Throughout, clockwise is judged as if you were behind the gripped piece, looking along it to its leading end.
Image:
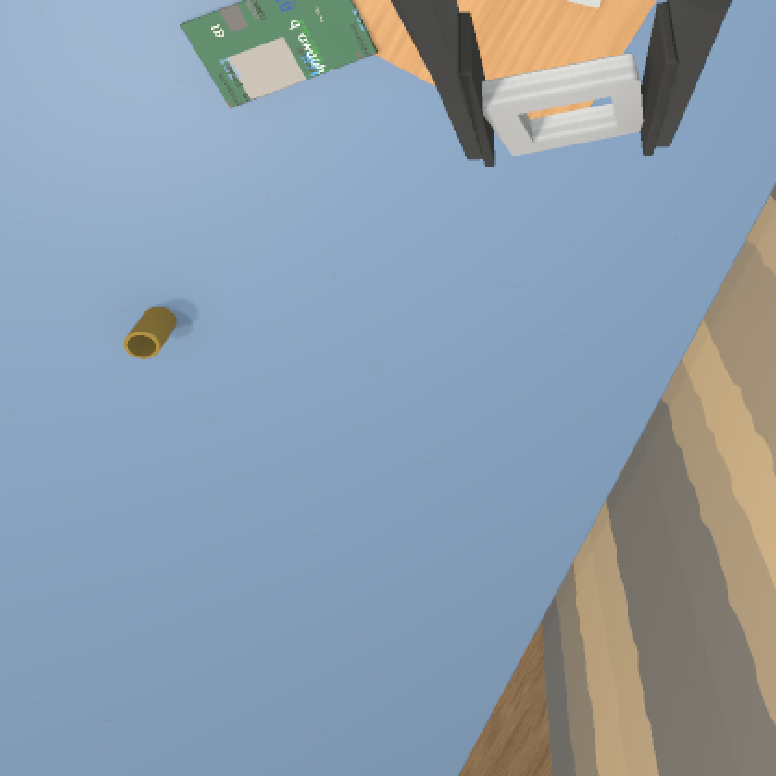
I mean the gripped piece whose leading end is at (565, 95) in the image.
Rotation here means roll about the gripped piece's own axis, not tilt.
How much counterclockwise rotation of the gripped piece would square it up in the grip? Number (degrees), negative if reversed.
-8
